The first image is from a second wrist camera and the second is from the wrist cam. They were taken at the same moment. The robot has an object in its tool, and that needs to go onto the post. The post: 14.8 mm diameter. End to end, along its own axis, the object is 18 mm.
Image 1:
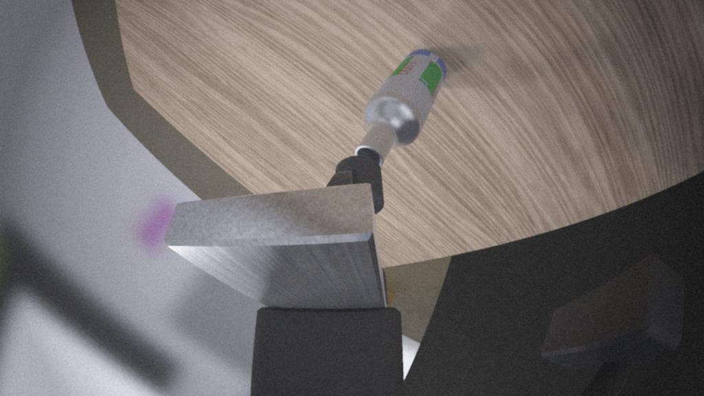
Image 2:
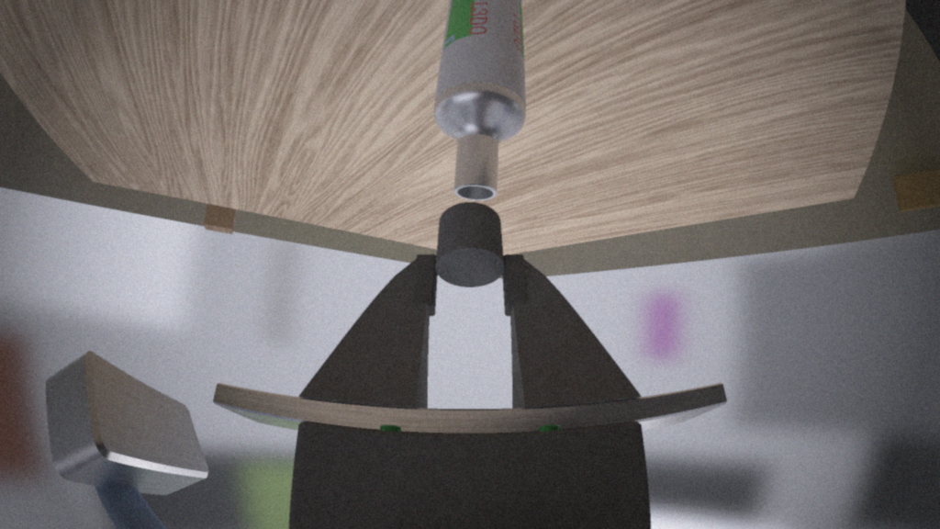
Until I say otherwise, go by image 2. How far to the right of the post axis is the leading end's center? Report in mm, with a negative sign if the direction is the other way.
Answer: -1.2
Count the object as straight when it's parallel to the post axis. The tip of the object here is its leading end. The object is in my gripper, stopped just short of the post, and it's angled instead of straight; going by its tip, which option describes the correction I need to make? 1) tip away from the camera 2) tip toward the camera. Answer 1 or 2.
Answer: 2
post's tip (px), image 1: [368, 157]
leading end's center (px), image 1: [358, 171]
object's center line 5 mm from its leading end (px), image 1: [358, 179]
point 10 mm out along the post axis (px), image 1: [359, 171]
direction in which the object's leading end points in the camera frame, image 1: [0.00, -0.81, 0.58]
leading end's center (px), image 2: [470, 223]
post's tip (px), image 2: [475, 193]
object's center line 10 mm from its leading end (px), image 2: [470, 247]
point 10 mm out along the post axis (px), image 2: [473, 221]
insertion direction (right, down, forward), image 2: [0.06, -0.98, 0.17]
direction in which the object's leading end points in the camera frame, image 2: [0.00, -0.81, 0.58]
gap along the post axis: 10.8 mm
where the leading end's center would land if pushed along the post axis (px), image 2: [471, 193]
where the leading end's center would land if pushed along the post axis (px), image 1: [368, 155]
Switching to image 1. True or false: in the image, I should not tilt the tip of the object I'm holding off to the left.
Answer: True
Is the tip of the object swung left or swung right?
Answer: It's swung left.
